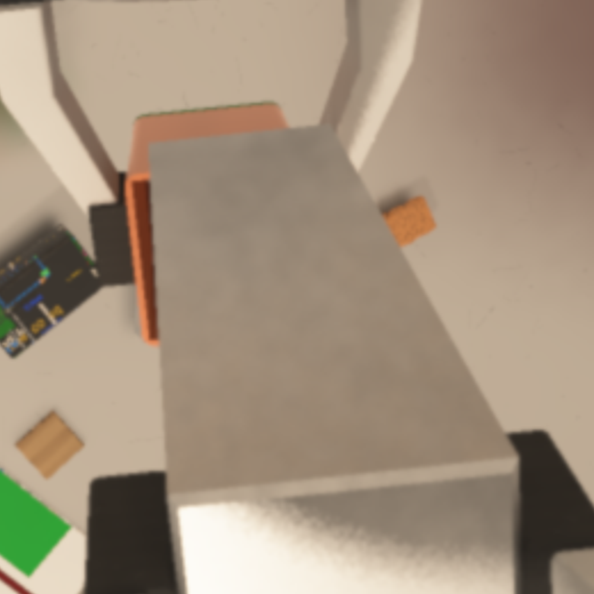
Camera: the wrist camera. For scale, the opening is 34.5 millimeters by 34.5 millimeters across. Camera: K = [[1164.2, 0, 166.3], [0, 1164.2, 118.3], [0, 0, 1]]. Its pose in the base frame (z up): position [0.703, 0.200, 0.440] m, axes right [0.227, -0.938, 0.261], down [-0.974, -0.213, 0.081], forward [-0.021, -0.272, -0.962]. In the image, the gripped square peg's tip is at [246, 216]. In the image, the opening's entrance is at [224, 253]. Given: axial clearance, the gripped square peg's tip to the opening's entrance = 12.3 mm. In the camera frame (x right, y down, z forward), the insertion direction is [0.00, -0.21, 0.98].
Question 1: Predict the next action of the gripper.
Swing the gripped square peg's back end 5 deg toward the camera, pivoting on its leading end. Shift the gripped square peg 5.5 mm left and 10.9 mm away from the camera. Then guide it straight in.
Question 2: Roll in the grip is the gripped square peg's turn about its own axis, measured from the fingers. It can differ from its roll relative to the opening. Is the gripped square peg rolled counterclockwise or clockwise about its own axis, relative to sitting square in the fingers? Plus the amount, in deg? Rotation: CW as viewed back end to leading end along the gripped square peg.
0 deg
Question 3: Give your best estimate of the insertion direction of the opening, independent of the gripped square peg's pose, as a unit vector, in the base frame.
[0.18, -0.22, -0.96]
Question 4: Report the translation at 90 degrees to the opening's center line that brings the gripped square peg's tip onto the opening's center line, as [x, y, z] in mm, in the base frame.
[-12.0, 0.1, -2.3]
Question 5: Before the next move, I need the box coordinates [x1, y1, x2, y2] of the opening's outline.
[131, 163, 315, 341]
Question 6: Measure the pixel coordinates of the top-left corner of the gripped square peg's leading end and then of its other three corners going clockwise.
[153, 145], [324, 127], [334, 283], [170, 301]
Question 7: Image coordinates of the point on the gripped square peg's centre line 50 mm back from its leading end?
[278, 339]
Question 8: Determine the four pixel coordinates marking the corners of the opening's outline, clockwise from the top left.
[131, 180], [302, 163], [315, 325], [149, 341]
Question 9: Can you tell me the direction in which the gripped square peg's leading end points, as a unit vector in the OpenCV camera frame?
[-0.03, -0.29, 0.96]
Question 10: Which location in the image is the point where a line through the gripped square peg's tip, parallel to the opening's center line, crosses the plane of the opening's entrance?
[242, 198]
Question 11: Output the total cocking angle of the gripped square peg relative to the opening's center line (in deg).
5 deg
